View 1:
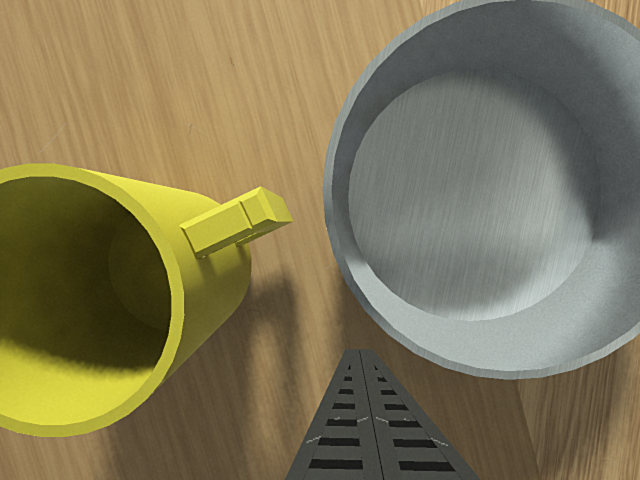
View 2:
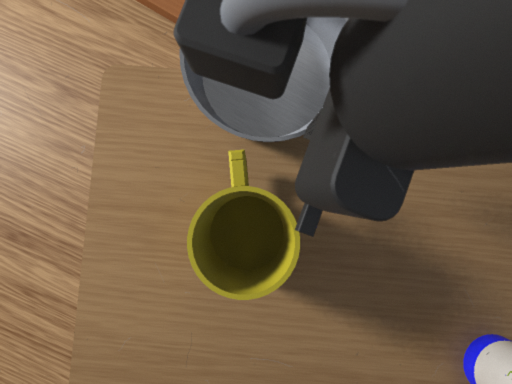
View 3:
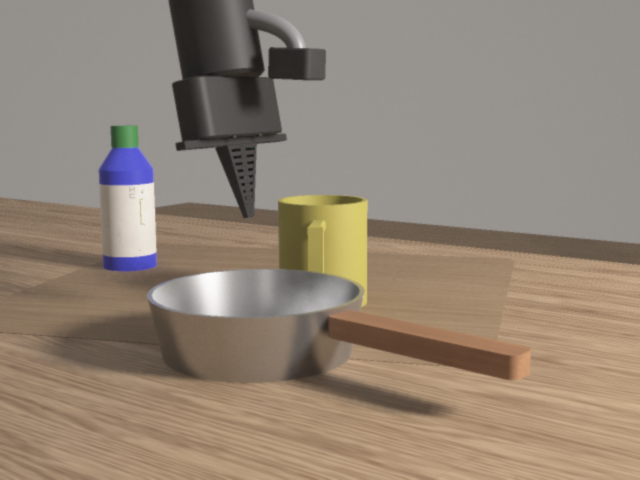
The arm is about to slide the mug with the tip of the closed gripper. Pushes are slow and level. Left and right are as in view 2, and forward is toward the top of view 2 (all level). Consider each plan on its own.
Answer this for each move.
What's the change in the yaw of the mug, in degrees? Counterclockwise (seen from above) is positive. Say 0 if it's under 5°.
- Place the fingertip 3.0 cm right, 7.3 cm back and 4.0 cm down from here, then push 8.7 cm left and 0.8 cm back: -32
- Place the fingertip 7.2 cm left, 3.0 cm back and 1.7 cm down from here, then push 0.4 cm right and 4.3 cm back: 37
